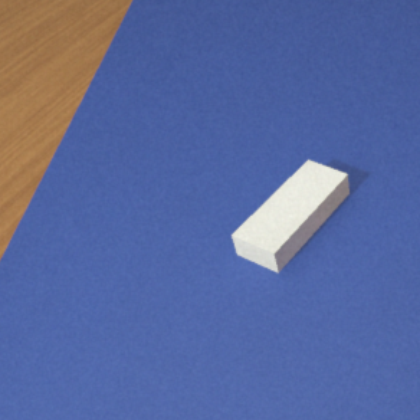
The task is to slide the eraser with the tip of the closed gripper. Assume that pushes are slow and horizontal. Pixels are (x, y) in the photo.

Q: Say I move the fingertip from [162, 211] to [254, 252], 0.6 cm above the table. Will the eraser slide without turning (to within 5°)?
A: No
